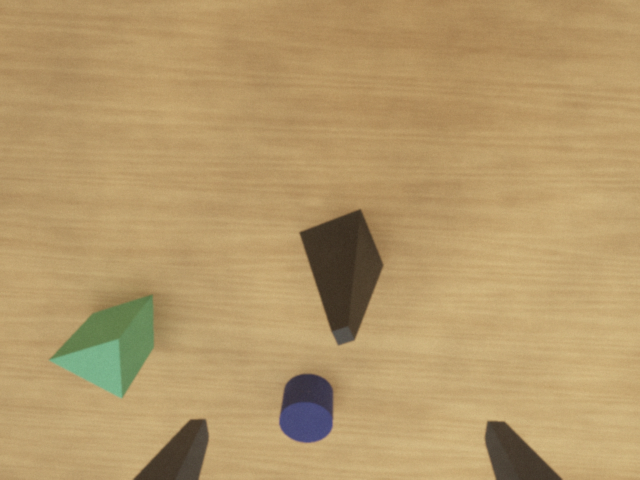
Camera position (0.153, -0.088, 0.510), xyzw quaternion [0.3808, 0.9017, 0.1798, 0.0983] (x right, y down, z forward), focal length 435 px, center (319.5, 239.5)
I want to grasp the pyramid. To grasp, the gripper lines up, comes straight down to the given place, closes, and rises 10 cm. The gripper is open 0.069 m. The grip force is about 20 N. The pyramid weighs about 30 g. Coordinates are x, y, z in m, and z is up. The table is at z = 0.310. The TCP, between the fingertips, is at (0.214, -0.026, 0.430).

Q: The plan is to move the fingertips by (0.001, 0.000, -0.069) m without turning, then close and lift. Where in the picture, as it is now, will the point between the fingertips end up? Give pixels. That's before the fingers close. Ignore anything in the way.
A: (340, 291)

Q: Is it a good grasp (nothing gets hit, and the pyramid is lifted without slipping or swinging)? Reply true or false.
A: true
